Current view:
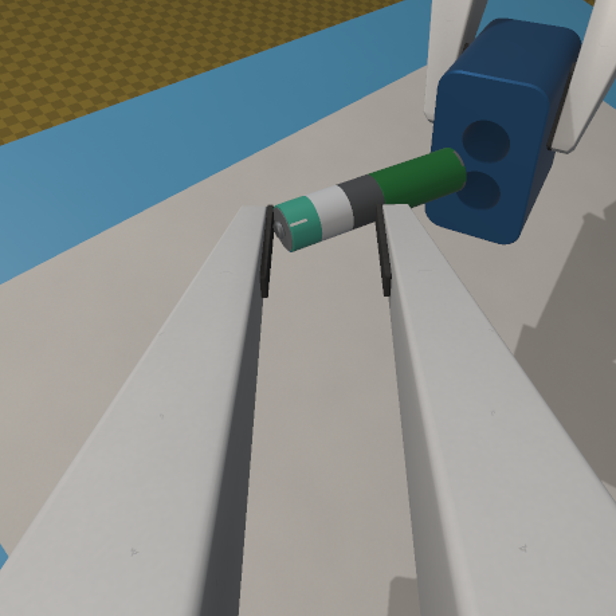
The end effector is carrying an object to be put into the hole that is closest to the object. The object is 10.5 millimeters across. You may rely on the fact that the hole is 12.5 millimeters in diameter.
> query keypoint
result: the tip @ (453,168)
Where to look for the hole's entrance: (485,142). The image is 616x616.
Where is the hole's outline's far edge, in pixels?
(474,159)
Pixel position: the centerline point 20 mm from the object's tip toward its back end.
(380,194)
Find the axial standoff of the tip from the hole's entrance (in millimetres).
21
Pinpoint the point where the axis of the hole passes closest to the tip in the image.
(459,183)
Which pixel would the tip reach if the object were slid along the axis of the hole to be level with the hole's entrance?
(480,128)
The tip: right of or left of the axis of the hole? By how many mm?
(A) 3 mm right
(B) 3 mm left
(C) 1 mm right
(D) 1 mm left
B
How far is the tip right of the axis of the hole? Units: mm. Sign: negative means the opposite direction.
-3
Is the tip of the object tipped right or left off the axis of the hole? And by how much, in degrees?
31° right
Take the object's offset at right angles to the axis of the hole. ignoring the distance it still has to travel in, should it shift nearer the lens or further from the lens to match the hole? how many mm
further from the lens, 3 mm
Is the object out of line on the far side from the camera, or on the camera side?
On the camera side, 3 mm.
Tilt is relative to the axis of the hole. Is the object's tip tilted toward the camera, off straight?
Yes.
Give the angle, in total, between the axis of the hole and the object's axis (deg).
34
